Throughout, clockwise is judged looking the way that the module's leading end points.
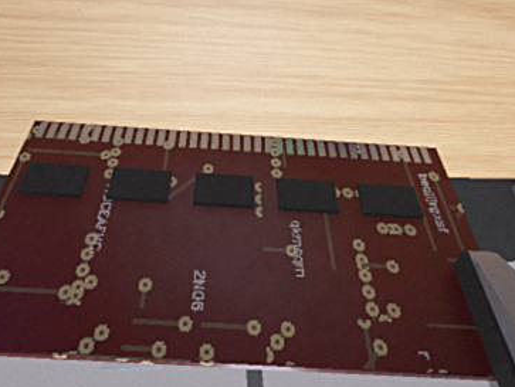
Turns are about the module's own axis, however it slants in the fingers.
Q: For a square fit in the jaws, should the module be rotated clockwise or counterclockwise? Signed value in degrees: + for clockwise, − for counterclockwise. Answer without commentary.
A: -4

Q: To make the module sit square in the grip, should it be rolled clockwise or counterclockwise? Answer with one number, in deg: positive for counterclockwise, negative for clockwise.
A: 4
